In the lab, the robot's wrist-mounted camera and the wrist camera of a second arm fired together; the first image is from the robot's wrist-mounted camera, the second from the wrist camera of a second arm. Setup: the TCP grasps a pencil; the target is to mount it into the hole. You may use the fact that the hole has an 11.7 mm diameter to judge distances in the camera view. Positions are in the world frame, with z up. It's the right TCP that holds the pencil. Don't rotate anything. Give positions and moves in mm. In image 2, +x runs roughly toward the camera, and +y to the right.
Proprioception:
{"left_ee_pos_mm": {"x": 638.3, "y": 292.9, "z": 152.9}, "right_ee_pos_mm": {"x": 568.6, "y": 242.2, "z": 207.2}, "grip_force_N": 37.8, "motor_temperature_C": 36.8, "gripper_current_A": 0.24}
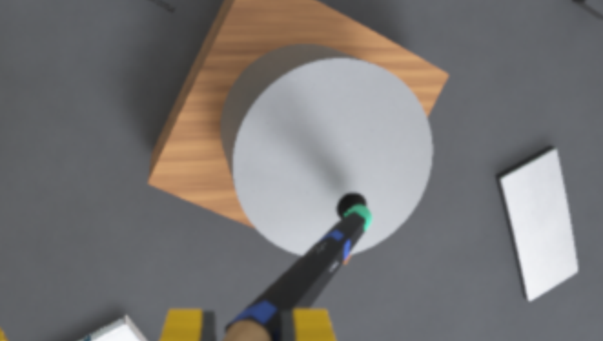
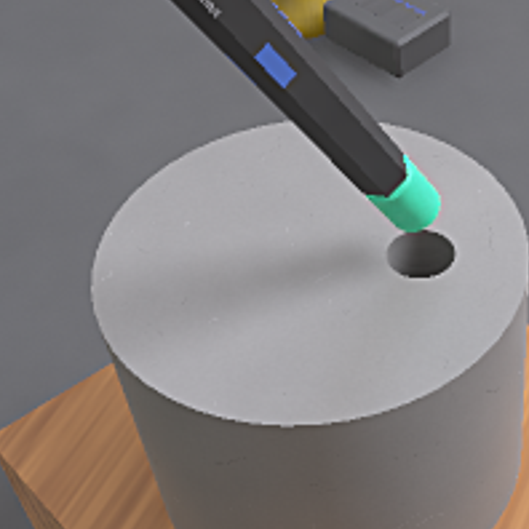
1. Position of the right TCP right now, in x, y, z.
{"x": 568.6, "y": 242.2, "z": 207.2}
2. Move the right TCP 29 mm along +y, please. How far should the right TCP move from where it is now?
{"x": 0.0, "y": 29.0, "z": 0.0}
